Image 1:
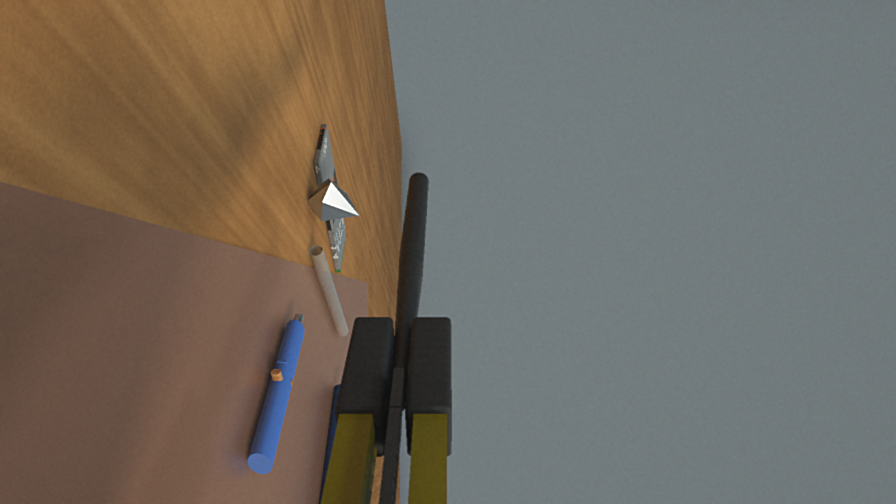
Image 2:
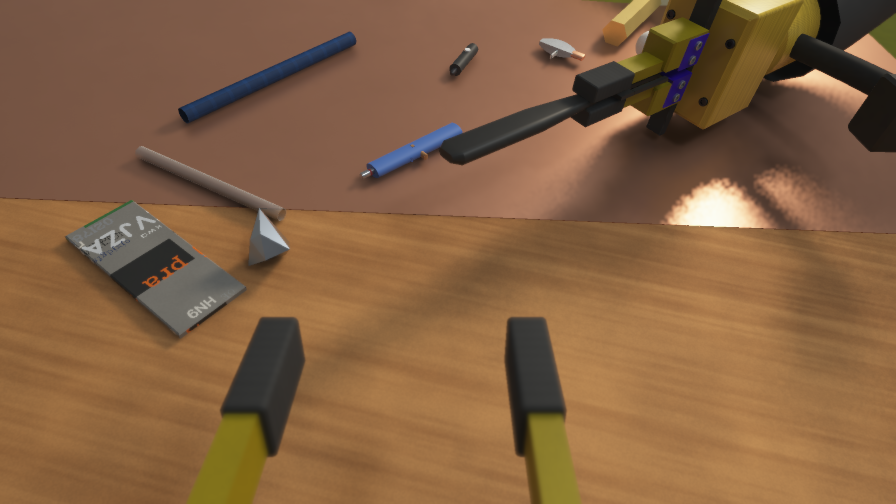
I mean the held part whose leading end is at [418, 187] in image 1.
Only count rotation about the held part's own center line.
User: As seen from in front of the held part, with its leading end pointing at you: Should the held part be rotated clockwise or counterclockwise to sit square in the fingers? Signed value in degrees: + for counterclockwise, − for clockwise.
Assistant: -4

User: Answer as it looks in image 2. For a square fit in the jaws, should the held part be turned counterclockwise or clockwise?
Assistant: Clockwise

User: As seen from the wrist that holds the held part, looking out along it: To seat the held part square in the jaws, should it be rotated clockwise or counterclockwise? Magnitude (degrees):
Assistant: 4° counterclockwise

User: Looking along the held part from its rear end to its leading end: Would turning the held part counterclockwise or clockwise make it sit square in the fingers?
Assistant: Counterclockwise
